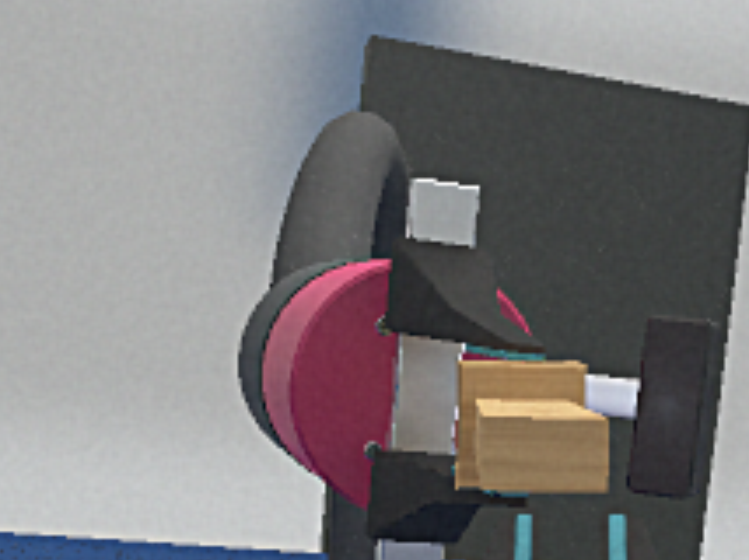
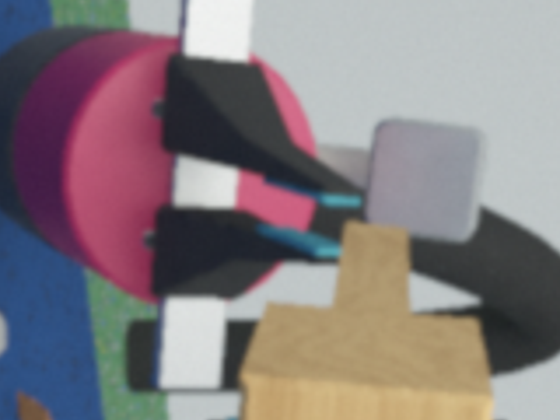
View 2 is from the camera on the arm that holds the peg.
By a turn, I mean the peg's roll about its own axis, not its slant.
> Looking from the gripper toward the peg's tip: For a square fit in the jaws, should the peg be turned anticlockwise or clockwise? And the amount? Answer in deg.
Anticlockwise, 5°
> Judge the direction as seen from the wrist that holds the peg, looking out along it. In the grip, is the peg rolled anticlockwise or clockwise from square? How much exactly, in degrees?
Clockwise, 5°
